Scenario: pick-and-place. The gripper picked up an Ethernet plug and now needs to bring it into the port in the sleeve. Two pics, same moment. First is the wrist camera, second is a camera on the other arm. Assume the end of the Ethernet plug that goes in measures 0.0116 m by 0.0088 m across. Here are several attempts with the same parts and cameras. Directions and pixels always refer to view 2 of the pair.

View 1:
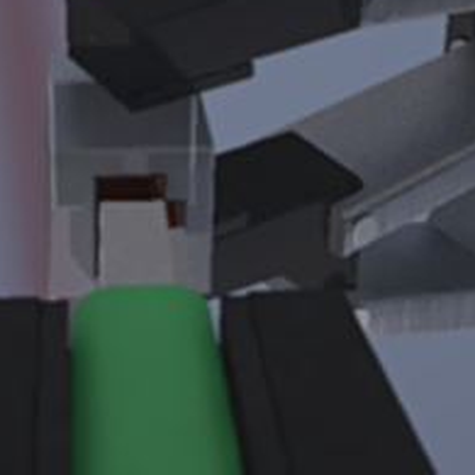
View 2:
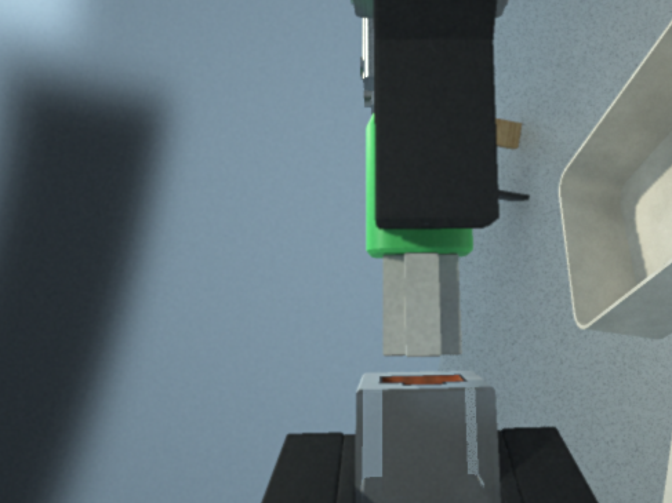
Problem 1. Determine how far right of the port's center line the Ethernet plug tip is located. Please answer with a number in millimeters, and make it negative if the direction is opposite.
0
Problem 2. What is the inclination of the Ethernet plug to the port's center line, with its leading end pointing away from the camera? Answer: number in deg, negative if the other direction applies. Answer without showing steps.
0
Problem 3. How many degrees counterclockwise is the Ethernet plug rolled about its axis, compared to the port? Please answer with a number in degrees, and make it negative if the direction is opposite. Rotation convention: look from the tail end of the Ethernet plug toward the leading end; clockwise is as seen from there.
0
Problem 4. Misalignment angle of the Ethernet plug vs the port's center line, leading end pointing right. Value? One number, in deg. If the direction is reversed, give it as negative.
0
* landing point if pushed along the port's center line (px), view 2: (421, 379)
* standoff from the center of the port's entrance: 4 mm

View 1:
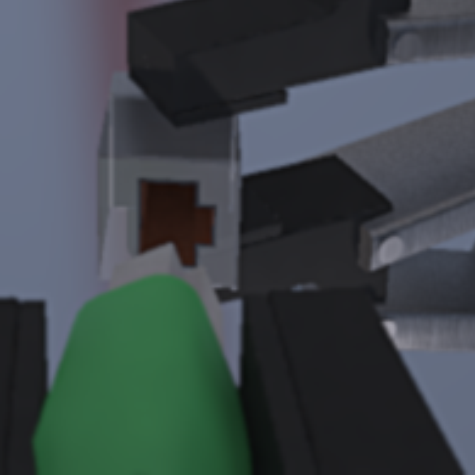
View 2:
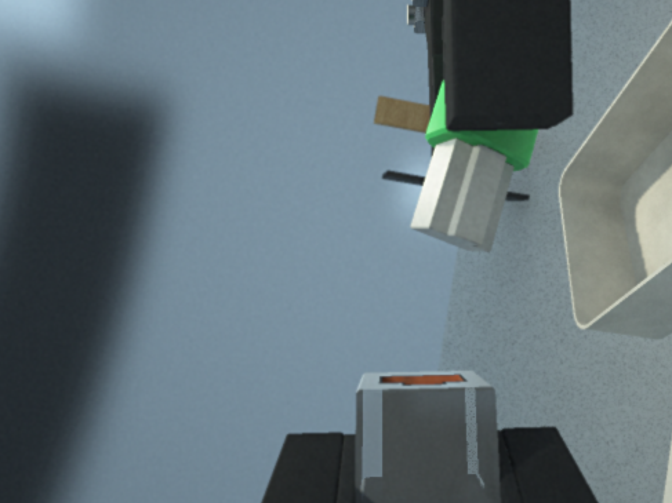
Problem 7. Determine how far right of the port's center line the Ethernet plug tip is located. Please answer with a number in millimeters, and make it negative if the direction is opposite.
5
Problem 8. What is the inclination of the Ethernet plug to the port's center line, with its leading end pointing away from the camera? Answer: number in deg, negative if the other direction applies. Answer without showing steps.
-2
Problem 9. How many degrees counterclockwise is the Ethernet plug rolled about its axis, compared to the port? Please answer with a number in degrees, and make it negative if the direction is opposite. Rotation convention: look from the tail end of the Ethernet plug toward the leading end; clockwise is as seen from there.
24
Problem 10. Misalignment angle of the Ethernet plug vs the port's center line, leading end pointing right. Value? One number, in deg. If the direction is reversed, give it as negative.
-18
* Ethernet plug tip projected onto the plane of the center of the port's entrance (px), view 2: (454, 378)
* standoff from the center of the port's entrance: 21 mm

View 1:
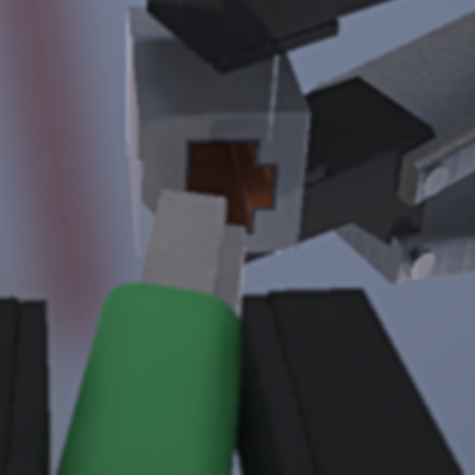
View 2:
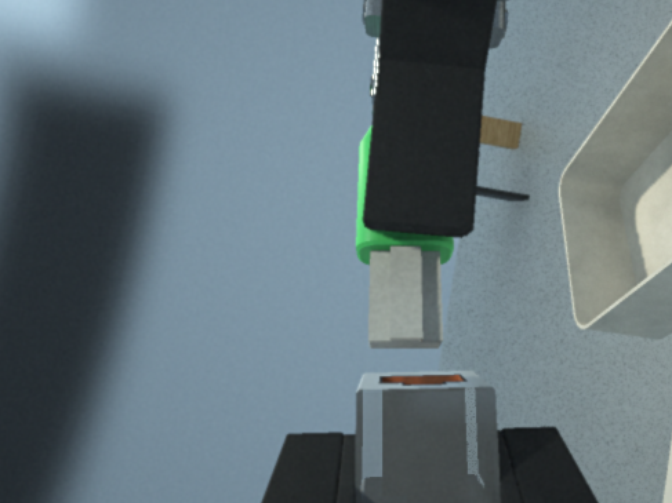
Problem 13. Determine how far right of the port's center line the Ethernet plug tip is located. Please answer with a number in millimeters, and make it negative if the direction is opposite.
-3
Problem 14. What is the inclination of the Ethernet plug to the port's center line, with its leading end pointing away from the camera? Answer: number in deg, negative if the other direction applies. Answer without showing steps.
-14
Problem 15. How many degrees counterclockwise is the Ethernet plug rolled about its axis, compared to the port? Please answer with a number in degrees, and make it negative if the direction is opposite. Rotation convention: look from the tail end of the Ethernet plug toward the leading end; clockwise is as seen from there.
0
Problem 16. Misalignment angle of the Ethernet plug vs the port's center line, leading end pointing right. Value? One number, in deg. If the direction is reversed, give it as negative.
0
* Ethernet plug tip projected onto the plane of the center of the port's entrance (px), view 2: (405, 376)
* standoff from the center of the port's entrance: 5 mm

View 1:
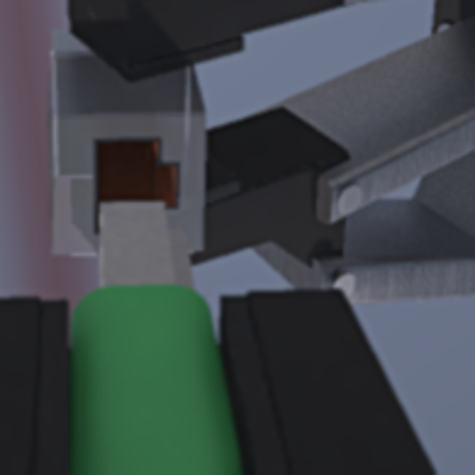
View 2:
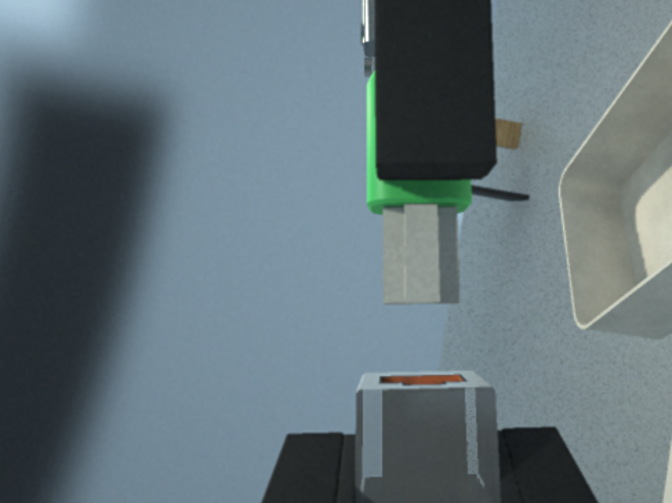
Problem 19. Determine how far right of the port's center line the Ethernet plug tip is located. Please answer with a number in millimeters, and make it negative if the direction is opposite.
0
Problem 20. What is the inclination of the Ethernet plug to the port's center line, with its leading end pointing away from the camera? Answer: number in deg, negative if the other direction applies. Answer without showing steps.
0
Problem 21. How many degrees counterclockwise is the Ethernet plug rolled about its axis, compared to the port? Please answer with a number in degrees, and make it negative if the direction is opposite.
0
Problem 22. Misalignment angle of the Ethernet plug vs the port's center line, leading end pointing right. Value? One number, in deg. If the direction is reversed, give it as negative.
0
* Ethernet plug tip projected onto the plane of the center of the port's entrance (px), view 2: (422, 378)
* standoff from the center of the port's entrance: 11 mm

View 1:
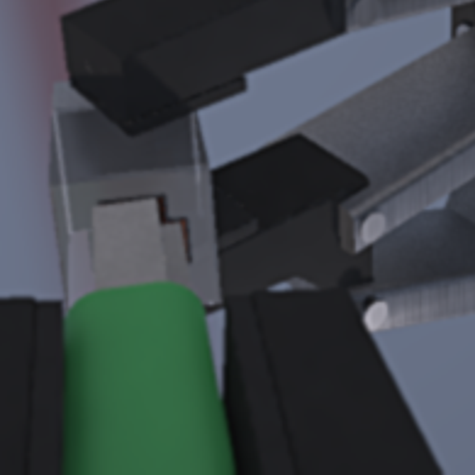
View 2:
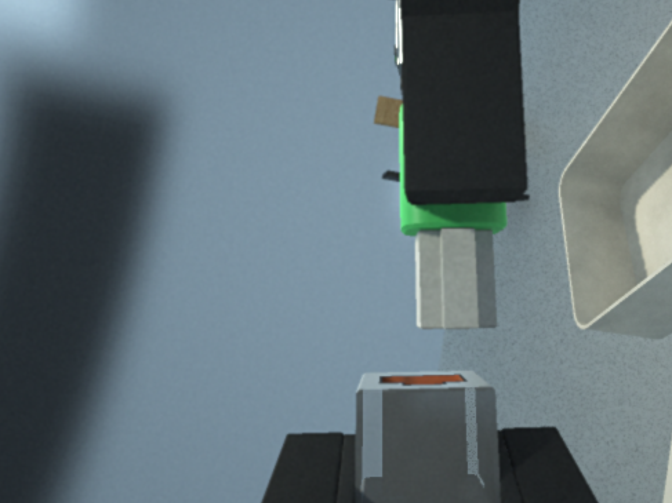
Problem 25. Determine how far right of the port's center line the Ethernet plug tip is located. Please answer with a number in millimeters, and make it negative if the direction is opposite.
5
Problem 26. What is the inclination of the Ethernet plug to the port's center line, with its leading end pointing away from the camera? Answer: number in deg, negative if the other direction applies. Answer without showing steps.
0
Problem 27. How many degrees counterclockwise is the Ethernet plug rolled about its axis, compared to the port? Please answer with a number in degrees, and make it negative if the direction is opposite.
2
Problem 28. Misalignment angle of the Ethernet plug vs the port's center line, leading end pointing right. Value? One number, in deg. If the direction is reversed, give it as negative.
0
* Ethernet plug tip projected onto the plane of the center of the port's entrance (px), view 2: (457, 377)
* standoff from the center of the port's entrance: 7 mm

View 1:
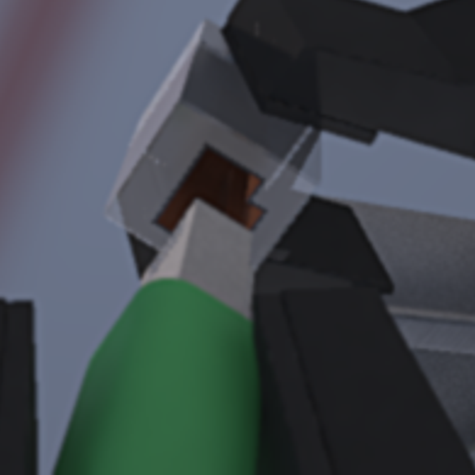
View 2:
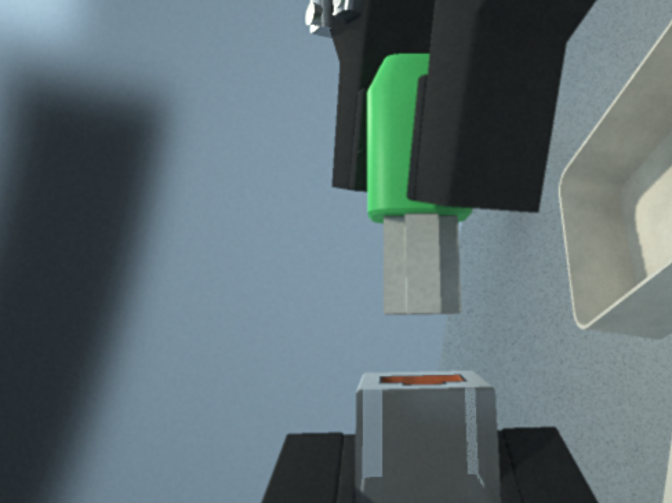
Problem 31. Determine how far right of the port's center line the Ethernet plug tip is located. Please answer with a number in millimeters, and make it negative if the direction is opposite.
0
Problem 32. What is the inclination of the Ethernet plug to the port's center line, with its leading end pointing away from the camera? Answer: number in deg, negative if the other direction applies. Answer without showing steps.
0
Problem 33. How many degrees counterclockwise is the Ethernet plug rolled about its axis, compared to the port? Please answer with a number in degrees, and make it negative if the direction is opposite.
0
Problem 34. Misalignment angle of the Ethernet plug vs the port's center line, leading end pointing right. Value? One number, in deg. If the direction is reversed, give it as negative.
0
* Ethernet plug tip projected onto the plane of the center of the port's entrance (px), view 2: (422, 379)
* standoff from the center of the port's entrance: 10 mm
